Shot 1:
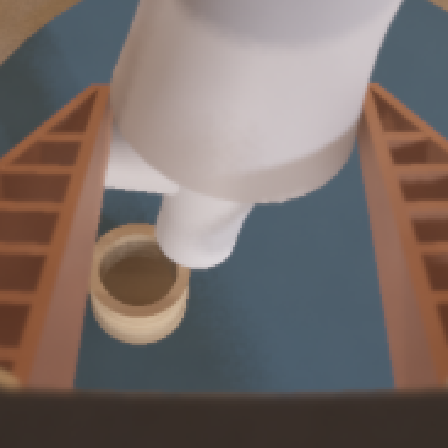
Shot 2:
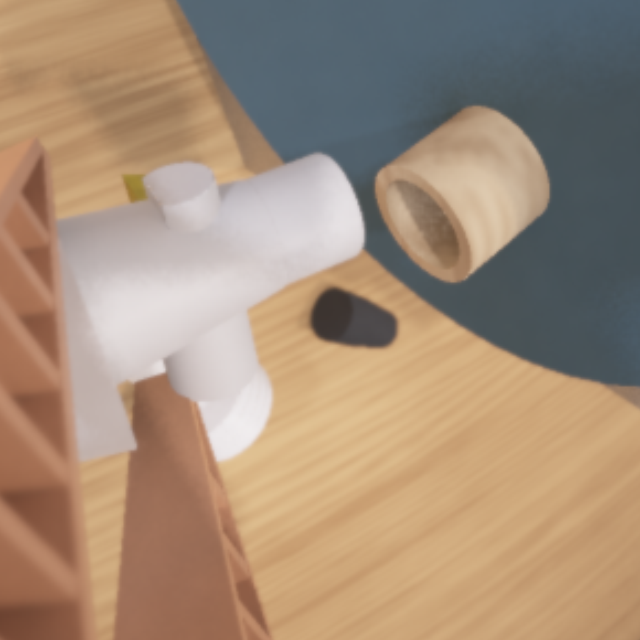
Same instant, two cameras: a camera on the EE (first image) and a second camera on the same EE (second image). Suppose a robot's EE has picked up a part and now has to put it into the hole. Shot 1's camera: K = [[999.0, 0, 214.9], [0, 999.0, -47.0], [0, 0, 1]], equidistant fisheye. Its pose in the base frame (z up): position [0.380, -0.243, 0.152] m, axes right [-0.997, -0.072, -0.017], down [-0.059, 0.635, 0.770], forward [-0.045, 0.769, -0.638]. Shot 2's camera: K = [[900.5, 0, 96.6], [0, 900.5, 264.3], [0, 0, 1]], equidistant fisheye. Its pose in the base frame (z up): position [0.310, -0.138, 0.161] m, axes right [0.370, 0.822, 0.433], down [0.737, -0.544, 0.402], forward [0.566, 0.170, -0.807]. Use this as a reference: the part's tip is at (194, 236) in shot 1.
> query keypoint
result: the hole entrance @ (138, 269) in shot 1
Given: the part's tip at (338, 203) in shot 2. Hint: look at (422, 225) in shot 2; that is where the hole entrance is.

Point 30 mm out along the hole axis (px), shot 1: (137, 193)
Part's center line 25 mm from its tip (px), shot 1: (224, 137)
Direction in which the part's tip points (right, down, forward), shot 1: [-0.19, 0.77, 0.61]
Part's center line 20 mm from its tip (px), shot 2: (182, 264)
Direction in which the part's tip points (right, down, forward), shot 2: [0.93, -0.36, 0.06]
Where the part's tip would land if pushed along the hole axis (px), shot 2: (396, 161)
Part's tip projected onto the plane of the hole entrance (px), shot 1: (191, 258)

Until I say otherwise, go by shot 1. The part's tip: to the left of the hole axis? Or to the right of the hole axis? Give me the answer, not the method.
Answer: Right

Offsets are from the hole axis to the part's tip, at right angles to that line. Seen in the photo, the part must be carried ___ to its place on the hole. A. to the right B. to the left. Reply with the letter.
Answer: B

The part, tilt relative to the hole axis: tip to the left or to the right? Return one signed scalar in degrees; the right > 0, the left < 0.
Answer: -7

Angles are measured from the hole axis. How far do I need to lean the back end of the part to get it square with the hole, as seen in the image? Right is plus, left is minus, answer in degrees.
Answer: -7°

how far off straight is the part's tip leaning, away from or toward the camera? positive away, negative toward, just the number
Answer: -12°

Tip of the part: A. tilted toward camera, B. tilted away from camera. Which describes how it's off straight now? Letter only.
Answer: A

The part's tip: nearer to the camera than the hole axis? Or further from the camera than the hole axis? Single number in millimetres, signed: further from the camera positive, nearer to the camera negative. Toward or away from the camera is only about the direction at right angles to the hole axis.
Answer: 2
